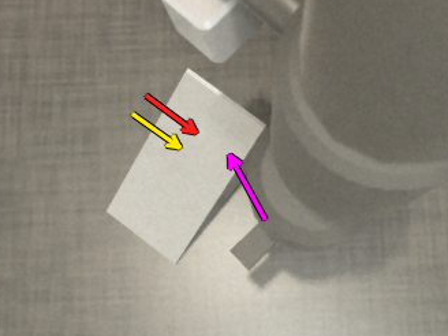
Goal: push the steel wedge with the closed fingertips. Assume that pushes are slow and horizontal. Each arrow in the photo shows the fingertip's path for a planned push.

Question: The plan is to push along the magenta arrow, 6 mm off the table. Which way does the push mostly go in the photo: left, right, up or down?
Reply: up

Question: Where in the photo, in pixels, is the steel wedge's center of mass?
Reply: (197, 156)

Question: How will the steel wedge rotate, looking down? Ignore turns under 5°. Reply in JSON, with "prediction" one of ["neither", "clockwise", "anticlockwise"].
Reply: {"prediction": "anticlockwise"}
